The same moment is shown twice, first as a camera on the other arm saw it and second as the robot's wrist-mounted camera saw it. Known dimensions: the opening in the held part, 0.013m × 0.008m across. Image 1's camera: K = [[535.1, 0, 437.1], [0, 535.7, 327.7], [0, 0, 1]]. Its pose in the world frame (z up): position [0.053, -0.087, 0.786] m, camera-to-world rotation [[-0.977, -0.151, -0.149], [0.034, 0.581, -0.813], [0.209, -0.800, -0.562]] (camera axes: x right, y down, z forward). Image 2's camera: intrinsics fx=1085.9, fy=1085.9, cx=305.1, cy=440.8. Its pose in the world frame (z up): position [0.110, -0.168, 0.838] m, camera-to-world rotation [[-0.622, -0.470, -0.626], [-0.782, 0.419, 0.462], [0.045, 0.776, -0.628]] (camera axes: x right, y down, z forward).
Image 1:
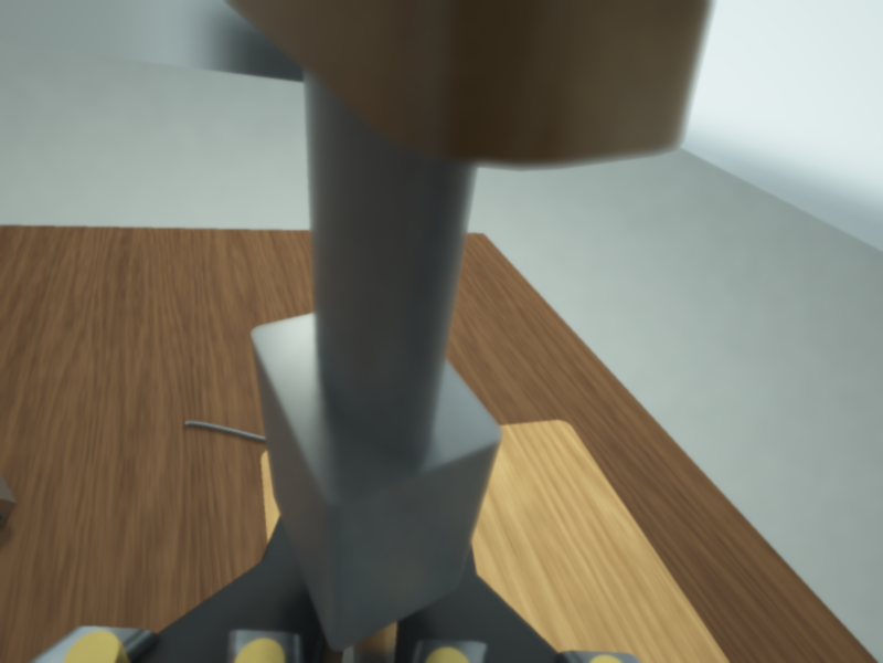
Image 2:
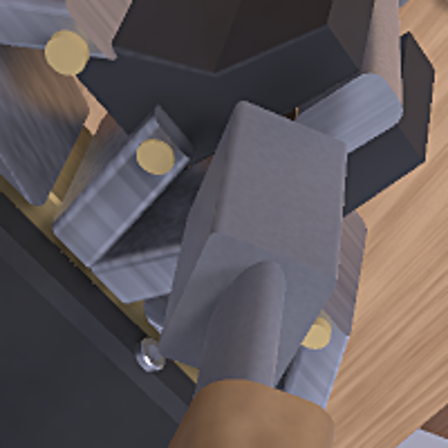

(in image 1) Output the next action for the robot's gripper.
Tilt the held part's back end 2 deg left and 4 deg farther from the camera, pivoting on its leading end. Twist it 31 deg clockwise, as seen from its back end. Shift the held part 2 mm right and 11 mm farther from the camera. Then push it straight on.
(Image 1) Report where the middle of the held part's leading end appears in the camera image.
[361, 537]
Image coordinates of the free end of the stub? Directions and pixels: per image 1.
[378, 478]
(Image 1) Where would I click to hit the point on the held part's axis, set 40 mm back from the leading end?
[379, 155]
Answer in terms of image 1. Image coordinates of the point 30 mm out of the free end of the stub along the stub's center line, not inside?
[379, 263]
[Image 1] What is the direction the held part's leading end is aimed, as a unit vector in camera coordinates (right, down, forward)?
[-0.11, 0.77, 0.63]
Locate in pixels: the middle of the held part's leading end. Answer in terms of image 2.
[265, 183]
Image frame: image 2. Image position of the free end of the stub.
[348, 119]
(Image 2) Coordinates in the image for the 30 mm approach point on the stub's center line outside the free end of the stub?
[342, 276]
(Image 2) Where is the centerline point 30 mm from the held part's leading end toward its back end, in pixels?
[235, 369]
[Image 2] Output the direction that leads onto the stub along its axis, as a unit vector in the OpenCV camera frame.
[0.05, -0.70, 0.71]
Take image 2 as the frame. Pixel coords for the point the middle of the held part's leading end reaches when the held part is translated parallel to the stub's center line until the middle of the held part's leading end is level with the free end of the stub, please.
[267, 163]
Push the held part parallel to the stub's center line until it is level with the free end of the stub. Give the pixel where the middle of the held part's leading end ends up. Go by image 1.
[362, 560]
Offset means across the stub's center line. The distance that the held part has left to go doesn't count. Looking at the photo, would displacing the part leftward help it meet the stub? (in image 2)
No
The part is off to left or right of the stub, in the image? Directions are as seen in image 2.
Left
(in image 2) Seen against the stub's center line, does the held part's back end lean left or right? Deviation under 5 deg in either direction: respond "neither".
neither
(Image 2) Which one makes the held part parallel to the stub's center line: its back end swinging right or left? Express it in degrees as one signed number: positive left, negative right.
-1
